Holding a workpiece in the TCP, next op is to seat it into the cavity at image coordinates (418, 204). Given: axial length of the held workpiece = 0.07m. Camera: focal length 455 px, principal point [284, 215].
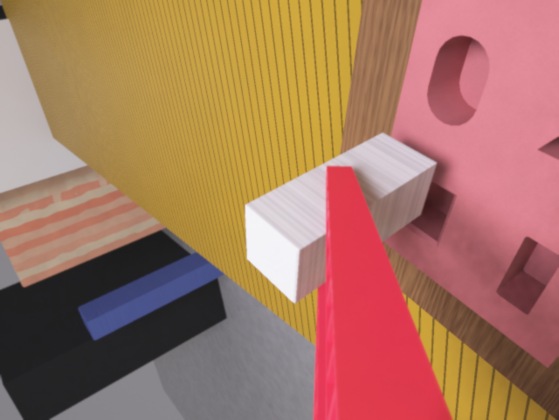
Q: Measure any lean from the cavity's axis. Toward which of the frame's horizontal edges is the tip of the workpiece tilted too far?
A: Toward the top edge
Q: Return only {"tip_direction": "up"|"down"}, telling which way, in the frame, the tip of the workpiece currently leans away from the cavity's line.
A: {"tip_direction": "up"}
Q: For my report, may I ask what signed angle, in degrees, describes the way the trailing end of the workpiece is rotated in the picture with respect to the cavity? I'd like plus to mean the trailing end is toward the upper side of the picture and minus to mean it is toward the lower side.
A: -3.8°
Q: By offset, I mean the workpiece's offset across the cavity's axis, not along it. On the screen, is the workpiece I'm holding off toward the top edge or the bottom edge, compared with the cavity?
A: top
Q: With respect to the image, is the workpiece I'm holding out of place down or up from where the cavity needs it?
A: up
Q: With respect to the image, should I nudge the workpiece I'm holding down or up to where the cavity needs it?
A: down
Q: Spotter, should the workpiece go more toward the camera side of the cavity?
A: No
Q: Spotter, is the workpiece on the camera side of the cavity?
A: Yes
